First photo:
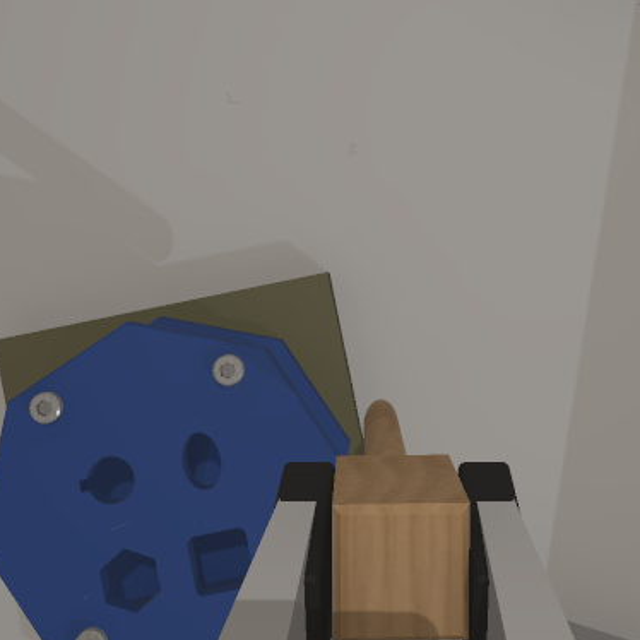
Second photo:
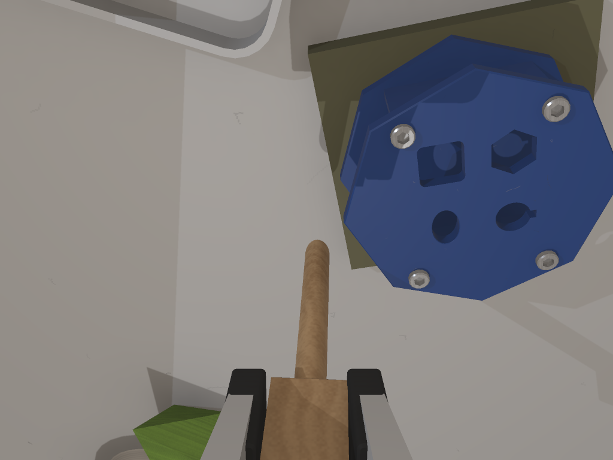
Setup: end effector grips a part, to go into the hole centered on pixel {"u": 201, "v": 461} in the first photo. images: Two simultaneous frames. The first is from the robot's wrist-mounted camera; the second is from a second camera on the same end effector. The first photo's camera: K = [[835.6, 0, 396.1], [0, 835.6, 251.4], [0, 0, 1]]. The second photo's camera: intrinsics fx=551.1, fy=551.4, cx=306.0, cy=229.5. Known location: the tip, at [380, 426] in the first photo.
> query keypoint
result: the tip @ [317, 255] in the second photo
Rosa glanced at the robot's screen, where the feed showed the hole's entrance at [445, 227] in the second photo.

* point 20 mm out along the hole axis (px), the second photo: [460, 269]
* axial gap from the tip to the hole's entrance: 0.38 cm

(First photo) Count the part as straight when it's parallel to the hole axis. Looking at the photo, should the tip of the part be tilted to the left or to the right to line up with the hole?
To the right.

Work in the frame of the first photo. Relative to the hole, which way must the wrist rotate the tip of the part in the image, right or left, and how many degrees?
Right, 2.2 degrees
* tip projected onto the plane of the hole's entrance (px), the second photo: [317, 247]
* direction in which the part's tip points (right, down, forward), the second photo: [0.05, -0.54, 0.84]
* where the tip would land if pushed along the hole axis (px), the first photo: [380, 423]

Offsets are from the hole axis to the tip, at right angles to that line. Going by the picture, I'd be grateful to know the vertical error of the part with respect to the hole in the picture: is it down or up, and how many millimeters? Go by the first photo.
Up, 8.0 mm

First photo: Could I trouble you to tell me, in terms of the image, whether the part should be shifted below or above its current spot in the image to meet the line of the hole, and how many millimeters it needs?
Below, 8.0 mm

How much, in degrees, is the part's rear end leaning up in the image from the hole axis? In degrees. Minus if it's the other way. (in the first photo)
-2.5

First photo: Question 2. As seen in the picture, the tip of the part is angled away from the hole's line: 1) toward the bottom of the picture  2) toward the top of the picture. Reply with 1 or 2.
2

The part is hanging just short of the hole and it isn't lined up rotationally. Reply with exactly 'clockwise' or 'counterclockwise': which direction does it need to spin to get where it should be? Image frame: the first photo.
counterclockwise

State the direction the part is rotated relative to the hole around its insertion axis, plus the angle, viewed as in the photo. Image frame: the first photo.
clockwise, 11.6°
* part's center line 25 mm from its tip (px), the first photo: [385, 456]
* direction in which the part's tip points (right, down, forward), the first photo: [-0.05, -0.01, 1.00]
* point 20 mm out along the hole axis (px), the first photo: [177, 483]

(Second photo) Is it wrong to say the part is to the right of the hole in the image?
Yes
